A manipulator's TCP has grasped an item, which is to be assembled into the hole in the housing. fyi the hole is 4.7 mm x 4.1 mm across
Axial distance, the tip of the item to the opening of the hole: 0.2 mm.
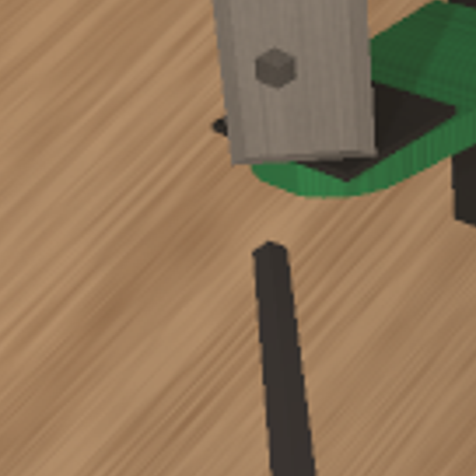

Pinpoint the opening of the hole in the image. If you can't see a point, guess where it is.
(275, 68)

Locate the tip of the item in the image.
(270, 256)

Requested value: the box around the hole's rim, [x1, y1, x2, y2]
[254, 48, 296, 88]

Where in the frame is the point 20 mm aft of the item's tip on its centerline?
(282, 368)

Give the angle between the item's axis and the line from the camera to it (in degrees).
32

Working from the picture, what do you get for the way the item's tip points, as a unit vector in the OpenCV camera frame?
[-0.07, -0.46, 0.89]

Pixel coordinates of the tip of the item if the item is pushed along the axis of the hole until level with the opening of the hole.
(270, 255)

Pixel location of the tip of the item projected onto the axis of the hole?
(275, 69)

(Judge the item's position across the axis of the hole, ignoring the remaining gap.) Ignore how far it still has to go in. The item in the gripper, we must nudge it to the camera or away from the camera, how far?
To the camera, 22.2 mm.

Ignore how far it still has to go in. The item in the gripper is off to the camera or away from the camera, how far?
Away from the camera, 22.2 mm.

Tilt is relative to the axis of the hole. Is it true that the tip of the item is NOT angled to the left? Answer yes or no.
no

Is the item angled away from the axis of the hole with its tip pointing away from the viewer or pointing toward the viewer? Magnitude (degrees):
1° away
